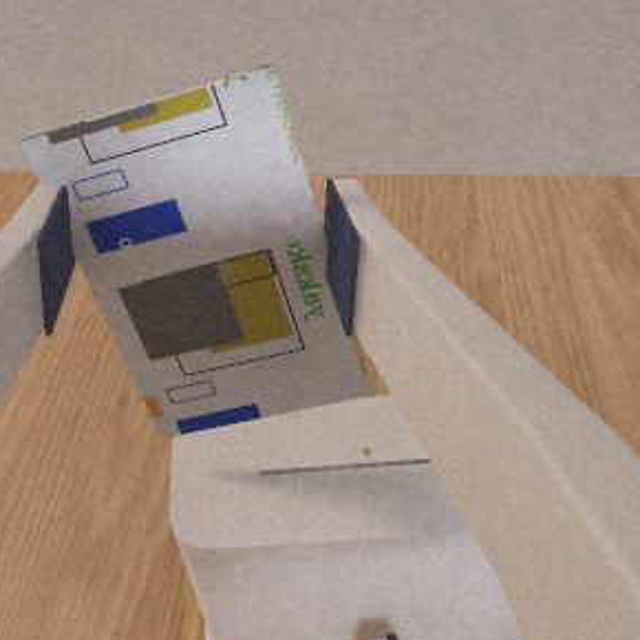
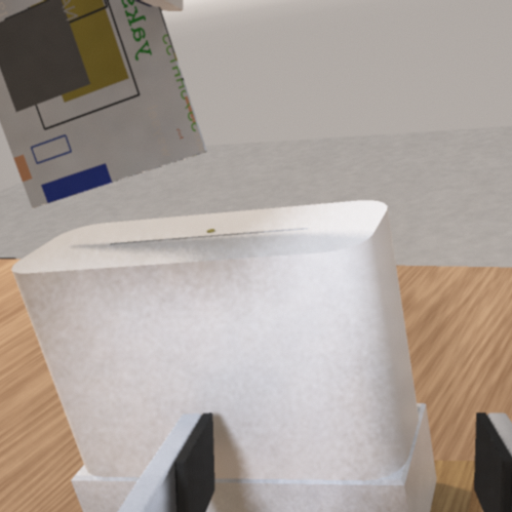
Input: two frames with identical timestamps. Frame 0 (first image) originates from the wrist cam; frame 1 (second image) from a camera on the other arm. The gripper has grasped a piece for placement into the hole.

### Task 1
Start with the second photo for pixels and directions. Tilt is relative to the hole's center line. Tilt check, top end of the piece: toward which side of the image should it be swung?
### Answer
Right

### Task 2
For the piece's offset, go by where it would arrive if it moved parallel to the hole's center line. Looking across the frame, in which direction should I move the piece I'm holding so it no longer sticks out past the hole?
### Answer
To the right.

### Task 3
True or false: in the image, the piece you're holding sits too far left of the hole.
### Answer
True

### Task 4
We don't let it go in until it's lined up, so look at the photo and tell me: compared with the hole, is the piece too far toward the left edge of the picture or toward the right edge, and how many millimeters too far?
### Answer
Toward the left edge, 17.8 mm

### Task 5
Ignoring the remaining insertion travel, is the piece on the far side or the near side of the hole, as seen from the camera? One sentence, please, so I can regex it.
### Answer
It is on the far side.

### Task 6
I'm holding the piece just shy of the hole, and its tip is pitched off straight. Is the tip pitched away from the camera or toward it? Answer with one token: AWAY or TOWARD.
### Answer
TOWARD
